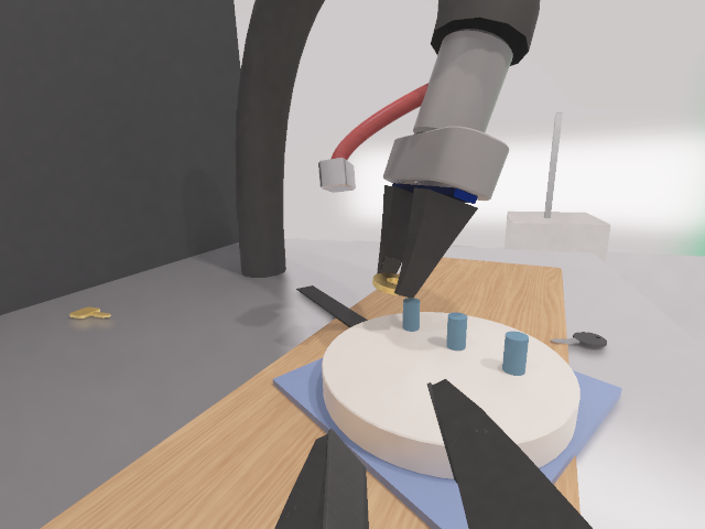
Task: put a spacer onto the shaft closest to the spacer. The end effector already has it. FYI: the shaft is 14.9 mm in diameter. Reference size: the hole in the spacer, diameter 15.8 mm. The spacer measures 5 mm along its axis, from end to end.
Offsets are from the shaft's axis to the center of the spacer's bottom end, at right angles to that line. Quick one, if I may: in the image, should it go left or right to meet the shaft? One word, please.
right
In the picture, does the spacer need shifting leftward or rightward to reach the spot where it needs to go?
It needs shifting rightward.
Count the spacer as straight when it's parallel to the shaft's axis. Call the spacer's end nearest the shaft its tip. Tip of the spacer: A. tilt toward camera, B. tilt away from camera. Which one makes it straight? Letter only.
A
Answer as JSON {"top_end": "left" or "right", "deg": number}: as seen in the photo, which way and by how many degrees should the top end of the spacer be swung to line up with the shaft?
{"top_end": "left", "deg": 10}
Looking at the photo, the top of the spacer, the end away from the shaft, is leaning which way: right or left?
right
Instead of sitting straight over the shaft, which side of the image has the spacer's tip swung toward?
Left
